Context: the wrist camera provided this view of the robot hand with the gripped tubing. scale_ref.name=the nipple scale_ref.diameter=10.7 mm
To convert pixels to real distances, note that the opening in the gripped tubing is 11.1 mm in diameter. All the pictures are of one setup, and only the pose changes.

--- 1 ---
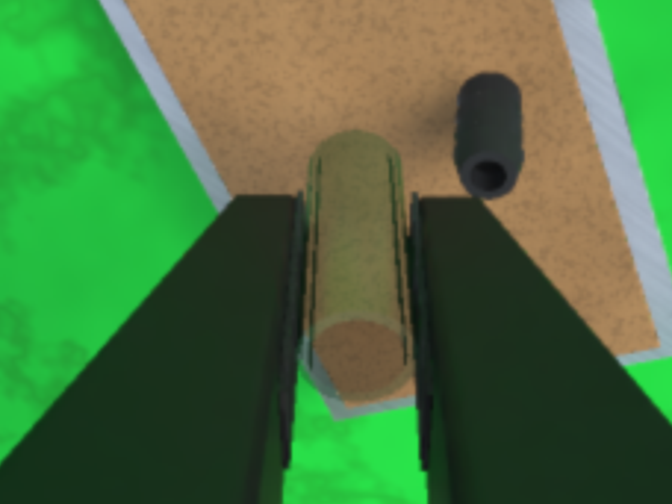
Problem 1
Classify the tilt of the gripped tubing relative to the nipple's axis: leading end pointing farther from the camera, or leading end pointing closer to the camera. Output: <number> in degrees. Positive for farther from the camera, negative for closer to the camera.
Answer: 0.9
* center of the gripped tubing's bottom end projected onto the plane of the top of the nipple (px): (356, 165)
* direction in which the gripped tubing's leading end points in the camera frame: [-0.01, -0.53, 0.85]

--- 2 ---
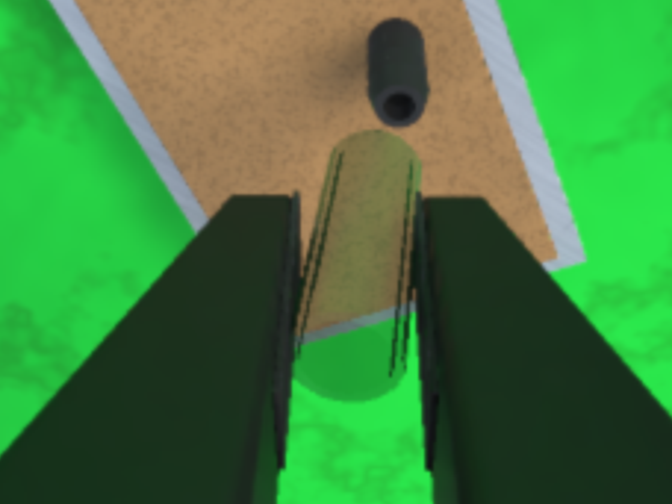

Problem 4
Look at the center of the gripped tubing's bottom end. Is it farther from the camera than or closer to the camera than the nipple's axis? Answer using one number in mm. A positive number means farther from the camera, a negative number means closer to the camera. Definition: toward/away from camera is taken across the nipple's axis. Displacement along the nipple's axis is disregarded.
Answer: -2

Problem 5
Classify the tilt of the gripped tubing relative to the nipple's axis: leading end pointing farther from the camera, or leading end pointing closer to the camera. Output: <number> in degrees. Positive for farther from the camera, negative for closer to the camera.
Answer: 1.4
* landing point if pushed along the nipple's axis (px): (373, 98)
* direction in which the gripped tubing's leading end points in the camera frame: [0.10, -0.53, 0.84]

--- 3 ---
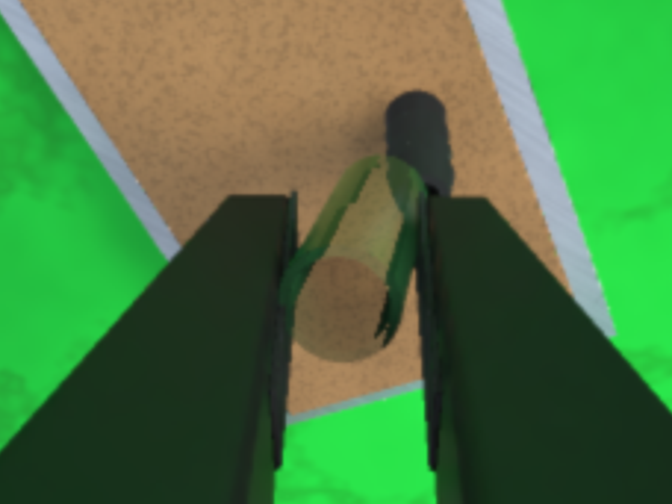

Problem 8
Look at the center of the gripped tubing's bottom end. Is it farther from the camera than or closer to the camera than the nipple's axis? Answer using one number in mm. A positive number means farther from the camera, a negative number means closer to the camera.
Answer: -2

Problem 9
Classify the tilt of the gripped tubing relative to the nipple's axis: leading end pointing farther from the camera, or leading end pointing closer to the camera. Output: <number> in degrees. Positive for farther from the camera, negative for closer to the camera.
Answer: 19.9
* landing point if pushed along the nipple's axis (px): (381, 189)
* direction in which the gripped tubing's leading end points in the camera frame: [0.14, -0.25, 0.96]

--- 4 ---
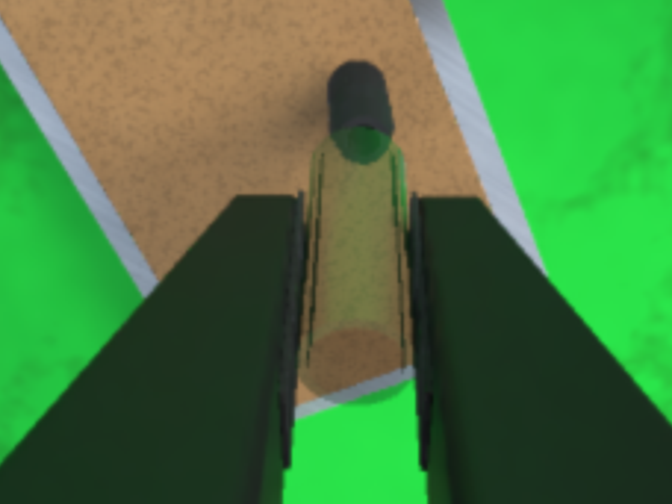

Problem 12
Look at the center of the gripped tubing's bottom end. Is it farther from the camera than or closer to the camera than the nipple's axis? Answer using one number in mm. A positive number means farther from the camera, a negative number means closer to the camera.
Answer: -1

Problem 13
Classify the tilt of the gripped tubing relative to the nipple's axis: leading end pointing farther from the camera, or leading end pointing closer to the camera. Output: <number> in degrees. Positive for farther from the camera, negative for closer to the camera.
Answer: -8.6
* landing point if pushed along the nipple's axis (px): (354, 136)
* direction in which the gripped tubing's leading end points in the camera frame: [0.00, -0.56, 0.83]

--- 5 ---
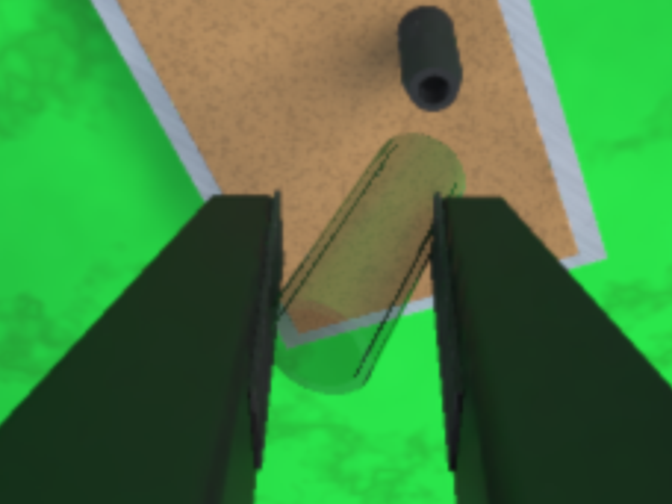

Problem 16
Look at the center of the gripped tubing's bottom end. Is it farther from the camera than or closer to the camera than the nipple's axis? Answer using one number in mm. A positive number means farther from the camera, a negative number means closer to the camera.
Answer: 1

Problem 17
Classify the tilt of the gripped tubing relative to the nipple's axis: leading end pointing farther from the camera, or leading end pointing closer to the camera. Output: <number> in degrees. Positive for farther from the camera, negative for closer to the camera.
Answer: 3.3
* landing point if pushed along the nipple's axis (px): (412, 98)
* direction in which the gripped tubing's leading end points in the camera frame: [0.35, -0.49, 0.80]

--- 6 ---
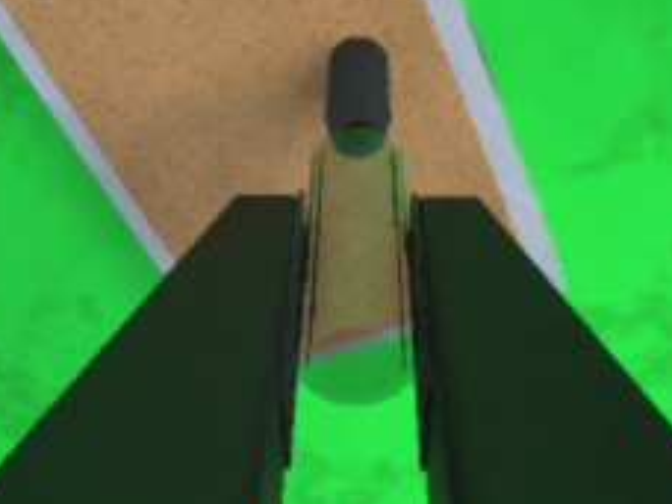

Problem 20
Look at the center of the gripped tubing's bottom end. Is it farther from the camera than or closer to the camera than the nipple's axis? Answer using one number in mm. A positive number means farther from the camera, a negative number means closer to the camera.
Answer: 0

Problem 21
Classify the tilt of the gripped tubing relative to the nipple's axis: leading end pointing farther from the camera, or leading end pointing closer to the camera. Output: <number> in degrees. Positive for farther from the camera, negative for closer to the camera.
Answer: 0.0
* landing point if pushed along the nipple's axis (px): (357, 136)
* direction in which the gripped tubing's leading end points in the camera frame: [0.00, -0.56, 0.83]

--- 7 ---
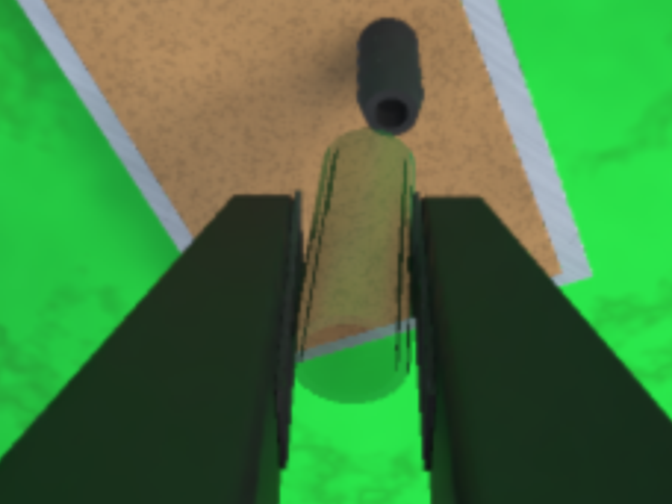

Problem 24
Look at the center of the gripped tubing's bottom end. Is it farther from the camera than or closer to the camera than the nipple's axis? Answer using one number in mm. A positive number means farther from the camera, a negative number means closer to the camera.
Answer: 3

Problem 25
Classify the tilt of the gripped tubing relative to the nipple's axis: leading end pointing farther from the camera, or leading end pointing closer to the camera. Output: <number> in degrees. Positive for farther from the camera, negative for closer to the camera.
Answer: 0.2
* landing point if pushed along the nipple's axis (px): (368, 132)
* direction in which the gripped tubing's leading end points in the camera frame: [0.07, -0.55, 0.83]

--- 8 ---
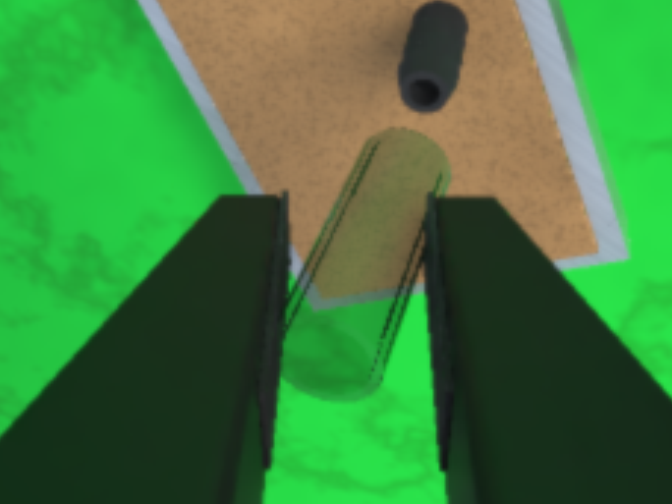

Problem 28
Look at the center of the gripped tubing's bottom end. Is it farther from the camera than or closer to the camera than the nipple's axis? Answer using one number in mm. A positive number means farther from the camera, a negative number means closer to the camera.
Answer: -2

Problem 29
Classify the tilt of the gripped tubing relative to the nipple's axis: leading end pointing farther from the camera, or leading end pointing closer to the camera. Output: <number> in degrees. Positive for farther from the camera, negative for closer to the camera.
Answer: 1.1
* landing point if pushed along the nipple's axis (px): (425, 82)
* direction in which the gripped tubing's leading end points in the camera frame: [0.27, -0.55, 0.79]
